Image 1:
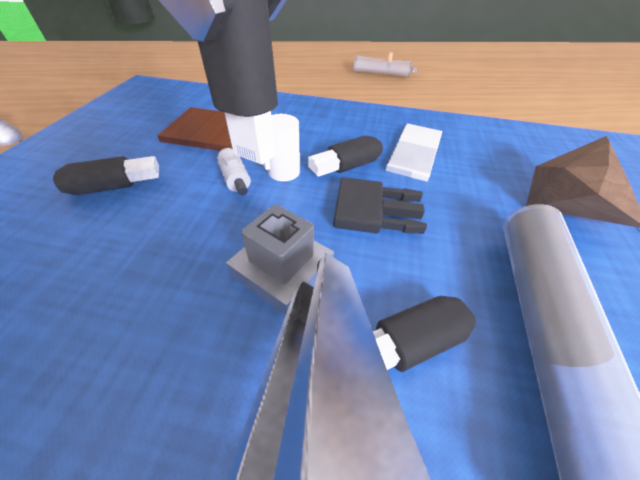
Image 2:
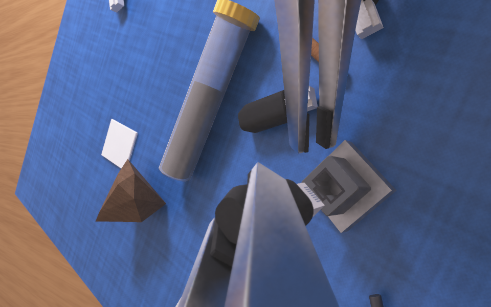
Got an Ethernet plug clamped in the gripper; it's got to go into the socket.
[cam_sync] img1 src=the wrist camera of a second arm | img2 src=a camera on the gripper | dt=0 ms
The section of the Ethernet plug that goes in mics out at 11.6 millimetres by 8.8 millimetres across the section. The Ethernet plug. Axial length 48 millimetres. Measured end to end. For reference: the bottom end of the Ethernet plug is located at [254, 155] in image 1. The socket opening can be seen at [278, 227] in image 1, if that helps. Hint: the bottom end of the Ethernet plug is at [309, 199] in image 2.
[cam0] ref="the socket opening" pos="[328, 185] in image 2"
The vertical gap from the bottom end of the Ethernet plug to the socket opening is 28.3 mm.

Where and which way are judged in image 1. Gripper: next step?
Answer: Swing the Ethernet plug's rear end 6° to the near side, pivoting on its tip. Turn it 2° clockwise, as seen from its rear end. Move the Ethernet plug 4.6 mm right and 5.4 mm to the near side. Then push it straight in.
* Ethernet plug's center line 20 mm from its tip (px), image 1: [242, 86]
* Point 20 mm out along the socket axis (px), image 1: [273, 185]
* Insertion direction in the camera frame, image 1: [-0.03, 0.66, 0.75]
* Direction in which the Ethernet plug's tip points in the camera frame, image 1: [0.01, 0.73, 0.69]
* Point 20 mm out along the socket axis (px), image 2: [308, 185]
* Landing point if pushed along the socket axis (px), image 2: [337, 198]
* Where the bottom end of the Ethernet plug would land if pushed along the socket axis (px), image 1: [264, 219]

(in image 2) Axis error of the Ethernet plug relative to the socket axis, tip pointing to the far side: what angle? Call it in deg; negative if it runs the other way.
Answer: +1

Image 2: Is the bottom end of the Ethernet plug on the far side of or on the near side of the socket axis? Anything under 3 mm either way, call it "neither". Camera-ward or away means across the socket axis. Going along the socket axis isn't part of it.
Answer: Near side
